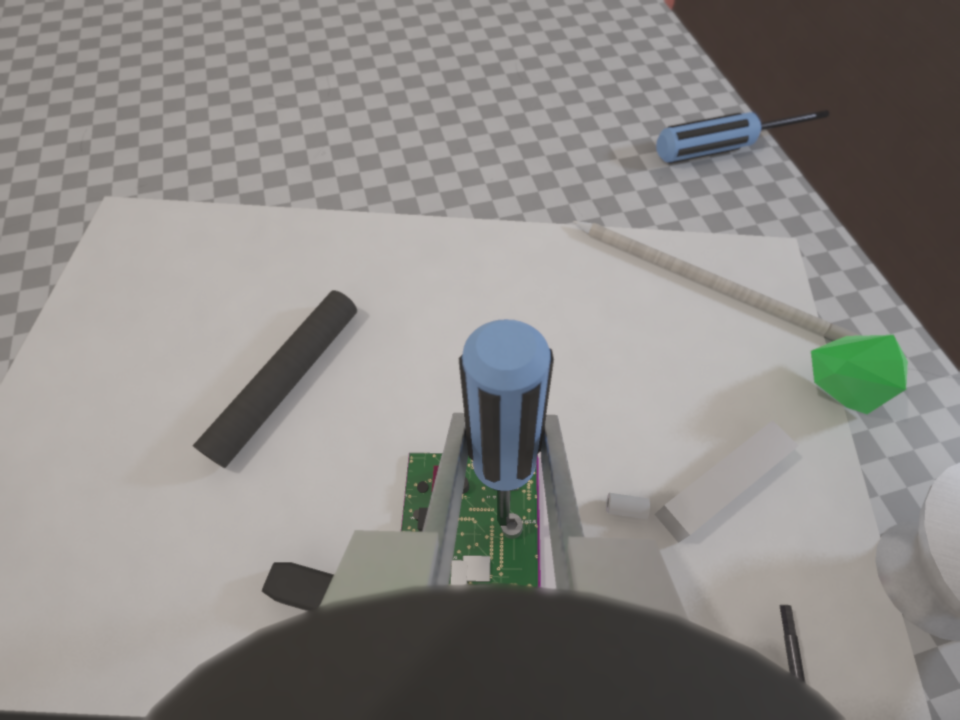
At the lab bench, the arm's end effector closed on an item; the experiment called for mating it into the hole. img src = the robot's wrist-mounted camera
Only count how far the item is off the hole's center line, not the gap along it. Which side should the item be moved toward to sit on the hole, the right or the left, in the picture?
right
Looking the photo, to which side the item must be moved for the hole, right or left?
Right
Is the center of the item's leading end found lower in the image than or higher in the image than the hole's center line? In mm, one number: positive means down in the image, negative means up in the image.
0.3
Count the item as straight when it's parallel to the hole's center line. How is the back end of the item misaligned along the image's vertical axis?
Tilted up
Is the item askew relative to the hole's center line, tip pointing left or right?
left
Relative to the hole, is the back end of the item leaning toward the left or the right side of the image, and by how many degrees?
Toward the right side, 2 degrees
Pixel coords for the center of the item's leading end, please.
[503, 521]
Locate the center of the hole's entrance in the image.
[511, 524]
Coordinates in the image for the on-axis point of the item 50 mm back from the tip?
[504, 465]
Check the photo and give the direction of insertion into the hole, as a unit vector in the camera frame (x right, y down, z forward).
[0.07, 0.50, 0.86]
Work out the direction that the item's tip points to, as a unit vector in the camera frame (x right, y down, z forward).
[0.03, 0.57, 0.82]
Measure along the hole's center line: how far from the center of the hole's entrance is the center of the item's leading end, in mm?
Can't tell exactly from nearly end-on: roughly 1 to 24 mm. A look from the side would help.
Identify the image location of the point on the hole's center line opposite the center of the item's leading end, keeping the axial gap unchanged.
[511, 520]
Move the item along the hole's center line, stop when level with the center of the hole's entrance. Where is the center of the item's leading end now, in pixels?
[503, 525]
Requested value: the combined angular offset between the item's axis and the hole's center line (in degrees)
5°
